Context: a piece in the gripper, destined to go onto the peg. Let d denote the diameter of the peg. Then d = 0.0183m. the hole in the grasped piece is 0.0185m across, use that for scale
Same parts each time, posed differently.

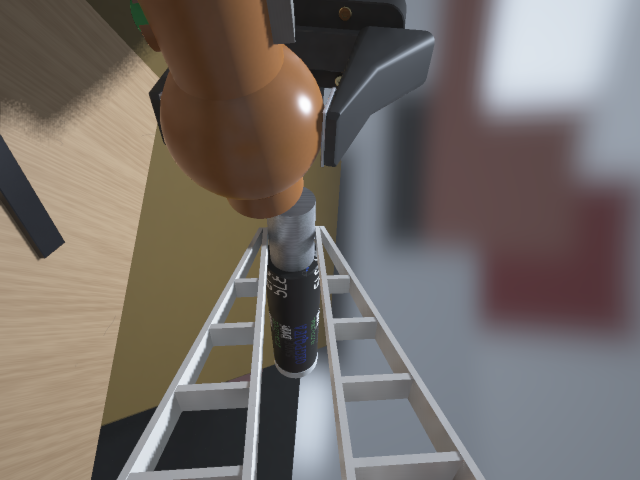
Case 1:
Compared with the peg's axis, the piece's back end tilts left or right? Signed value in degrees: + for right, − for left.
-6
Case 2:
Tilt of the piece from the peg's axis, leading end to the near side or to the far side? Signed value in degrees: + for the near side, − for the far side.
-16
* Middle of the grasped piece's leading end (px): (264, 185)
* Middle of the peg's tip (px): (290, 199)
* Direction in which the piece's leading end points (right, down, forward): [0.06, 0.47, 0.88]

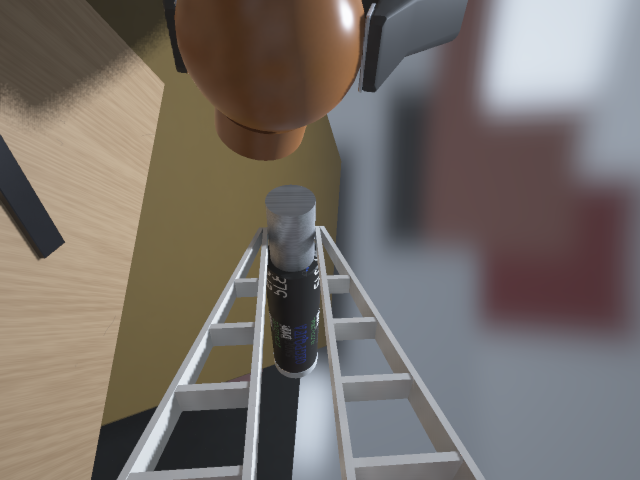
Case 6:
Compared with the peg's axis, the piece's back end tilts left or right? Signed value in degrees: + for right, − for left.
10
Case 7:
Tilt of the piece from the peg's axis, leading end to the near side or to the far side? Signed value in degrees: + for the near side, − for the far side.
-19
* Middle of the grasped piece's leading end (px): (260, 126)
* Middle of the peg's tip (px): (290, 199)
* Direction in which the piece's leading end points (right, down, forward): [-0.23, 0.45, 0.86]

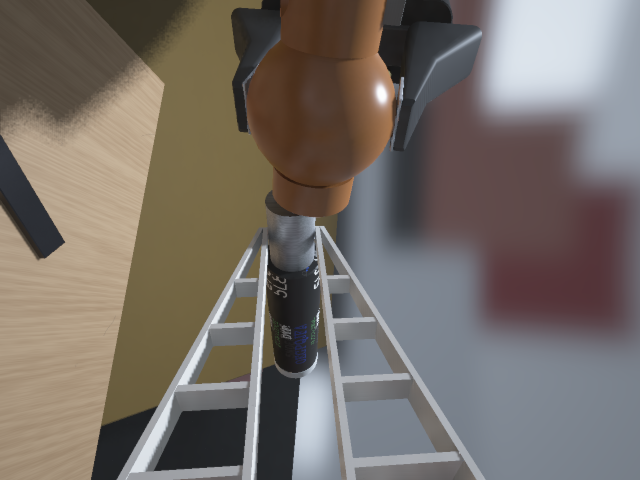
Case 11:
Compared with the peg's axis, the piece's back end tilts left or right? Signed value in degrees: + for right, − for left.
5
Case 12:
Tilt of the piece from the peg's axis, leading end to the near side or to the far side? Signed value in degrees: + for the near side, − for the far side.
3
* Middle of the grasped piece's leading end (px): (311, 193)
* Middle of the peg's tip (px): (290, 199)
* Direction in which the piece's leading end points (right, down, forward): [-0.11, 0.74, 0.66]

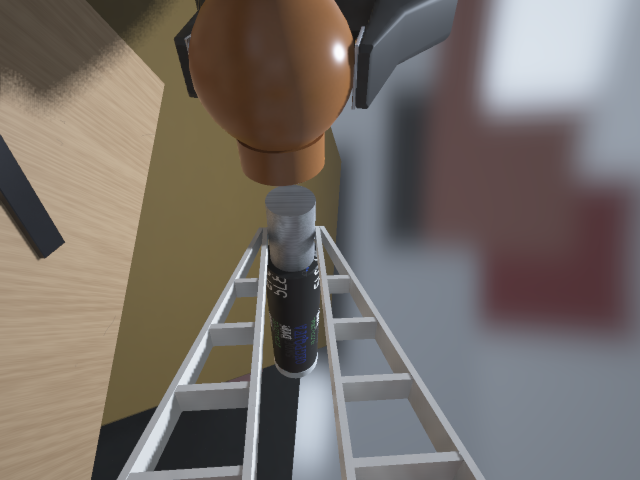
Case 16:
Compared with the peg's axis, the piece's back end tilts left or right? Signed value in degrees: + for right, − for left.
-2
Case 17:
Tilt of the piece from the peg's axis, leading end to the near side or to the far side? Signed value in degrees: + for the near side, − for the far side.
1
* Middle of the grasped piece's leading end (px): (283, 161)
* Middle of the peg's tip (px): (290, 199)
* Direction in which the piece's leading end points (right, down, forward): [0.02, 0.71, 0.70]

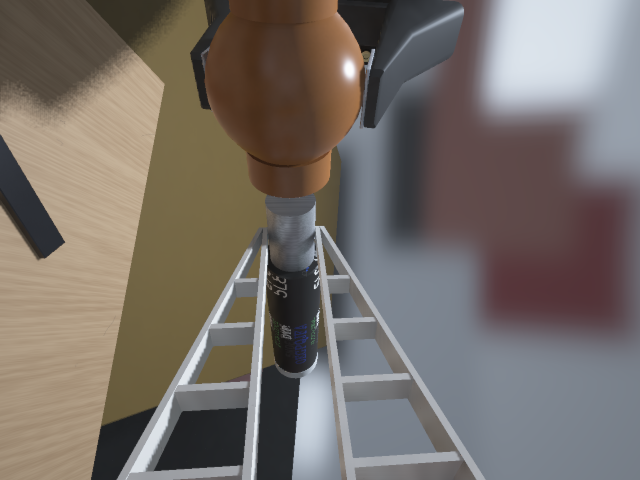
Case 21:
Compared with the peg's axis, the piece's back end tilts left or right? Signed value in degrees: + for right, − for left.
0
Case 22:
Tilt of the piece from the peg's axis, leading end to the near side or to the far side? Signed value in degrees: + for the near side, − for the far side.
0
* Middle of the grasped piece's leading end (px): (289, 173)
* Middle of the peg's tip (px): (290, 199)
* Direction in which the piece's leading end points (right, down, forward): [-0.02, 0.71, 0.71]

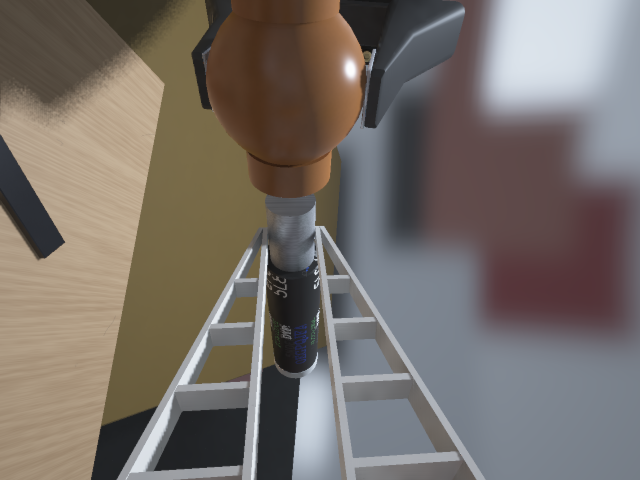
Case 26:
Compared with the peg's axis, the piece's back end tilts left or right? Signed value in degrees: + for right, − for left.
1
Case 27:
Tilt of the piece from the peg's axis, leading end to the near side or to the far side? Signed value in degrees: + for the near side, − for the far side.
0
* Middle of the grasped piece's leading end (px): (289, 173)
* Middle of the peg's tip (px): (290, 199)
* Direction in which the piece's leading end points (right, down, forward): [-0.03, 0.71, 0.71]

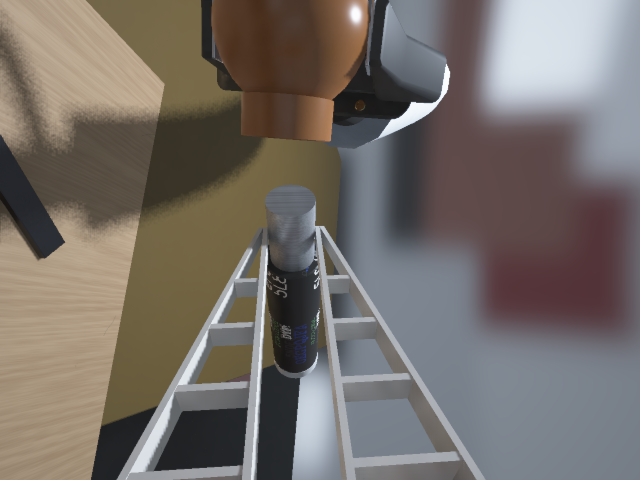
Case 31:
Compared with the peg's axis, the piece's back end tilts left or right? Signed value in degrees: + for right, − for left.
5
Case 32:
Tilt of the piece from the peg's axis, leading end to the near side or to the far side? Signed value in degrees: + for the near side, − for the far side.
28
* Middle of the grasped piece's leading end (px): (286, 138)
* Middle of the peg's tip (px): (290, 199)
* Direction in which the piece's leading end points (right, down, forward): [-0.08, 0.96, 0.28]
